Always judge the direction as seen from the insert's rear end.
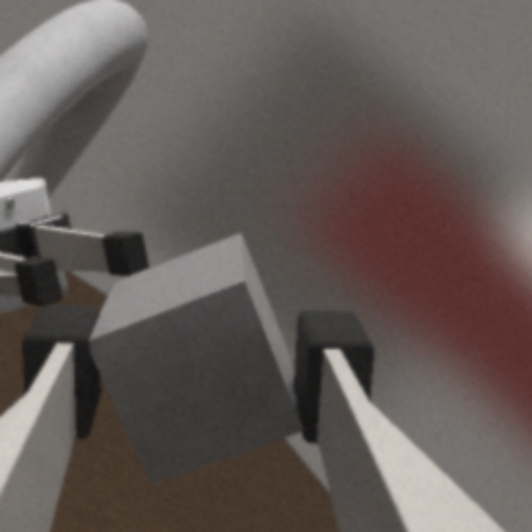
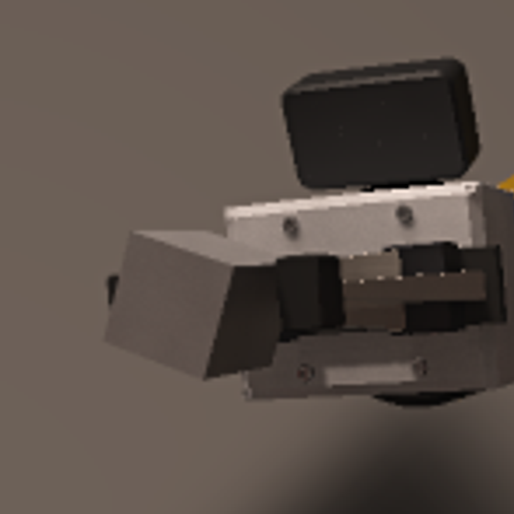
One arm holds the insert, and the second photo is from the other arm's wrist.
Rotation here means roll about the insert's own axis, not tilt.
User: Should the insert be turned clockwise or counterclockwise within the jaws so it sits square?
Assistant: Clockwise
